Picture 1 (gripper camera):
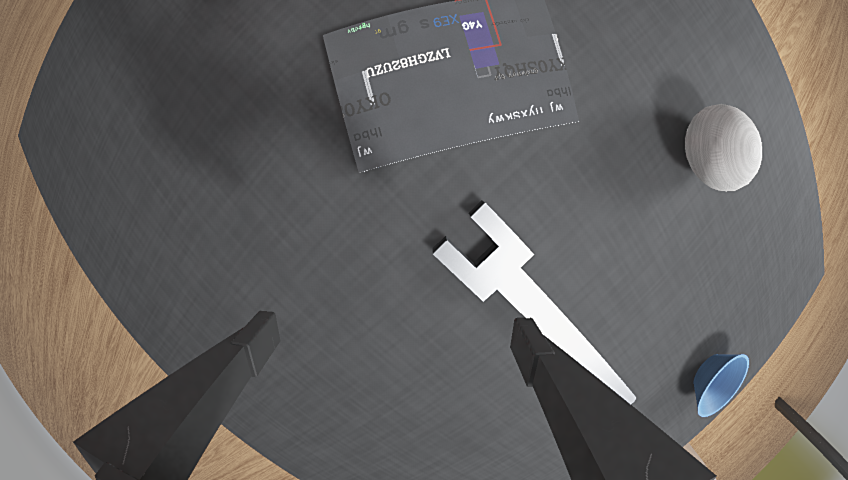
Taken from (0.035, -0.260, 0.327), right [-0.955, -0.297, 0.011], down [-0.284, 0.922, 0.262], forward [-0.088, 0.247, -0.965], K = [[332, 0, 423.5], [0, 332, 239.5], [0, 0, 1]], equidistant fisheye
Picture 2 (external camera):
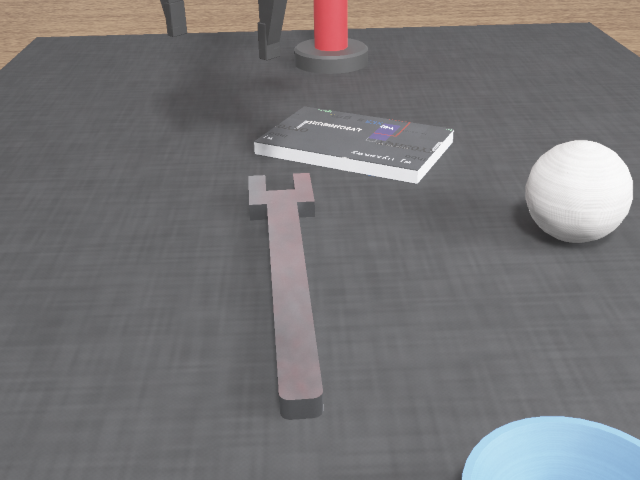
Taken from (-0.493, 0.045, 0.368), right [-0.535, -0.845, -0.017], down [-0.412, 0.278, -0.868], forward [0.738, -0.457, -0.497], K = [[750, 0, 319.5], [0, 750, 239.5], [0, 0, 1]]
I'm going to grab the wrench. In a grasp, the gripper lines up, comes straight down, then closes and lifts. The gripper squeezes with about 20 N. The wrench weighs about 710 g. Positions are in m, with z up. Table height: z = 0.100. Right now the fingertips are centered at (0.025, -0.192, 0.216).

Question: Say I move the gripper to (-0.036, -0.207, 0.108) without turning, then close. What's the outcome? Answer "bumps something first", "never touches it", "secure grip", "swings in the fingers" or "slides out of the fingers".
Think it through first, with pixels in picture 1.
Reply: Open fingertips: (426, 254) and (555, 255)
Their height above the table: 0.008 m
Way in: clear.
The fingers overlap it by 0.005 m from their tips.
Width at the pads: 0.070 m
Once gripped, the pads press on it head-on.
Weight: about 710 g
Center of mass: (558, 329), 0.093 m horizontally from the middle of where it's gripped
That's more twist than the pads can resist.
Answer: swings in the fingers

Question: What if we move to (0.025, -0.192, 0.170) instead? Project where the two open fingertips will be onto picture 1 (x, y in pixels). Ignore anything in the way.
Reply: (310, 285) and (490, 288)

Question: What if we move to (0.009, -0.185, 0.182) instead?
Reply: (331, 314) and (518, 315)

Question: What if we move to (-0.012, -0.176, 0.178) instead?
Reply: (368, 337) and (543, 335)

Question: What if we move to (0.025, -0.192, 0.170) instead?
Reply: (310, 284) and (490, 288)
